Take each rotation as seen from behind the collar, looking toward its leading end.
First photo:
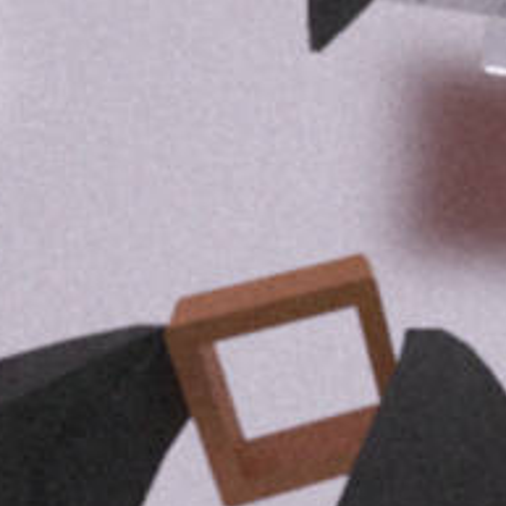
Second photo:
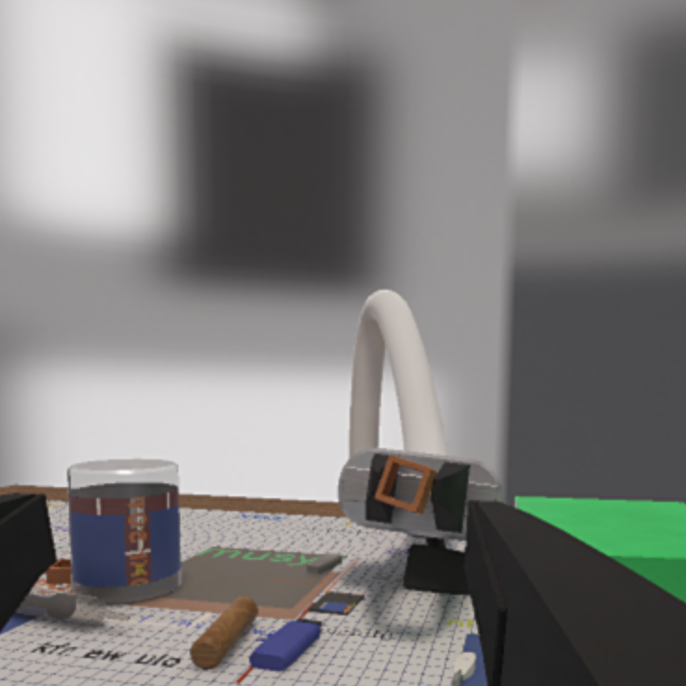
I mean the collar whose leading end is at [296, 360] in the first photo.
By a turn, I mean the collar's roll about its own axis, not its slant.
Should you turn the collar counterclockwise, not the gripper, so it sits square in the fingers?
no
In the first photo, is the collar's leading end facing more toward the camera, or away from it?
away
